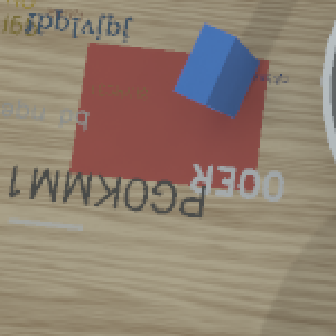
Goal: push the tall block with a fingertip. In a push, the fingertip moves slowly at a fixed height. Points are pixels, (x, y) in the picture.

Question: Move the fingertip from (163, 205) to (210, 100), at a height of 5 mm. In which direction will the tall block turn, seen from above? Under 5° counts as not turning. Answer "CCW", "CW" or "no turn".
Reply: CW

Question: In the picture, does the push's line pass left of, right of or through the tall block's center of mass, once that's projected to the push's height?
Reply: Left of it

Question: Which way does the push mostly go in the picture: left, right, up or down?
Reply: up
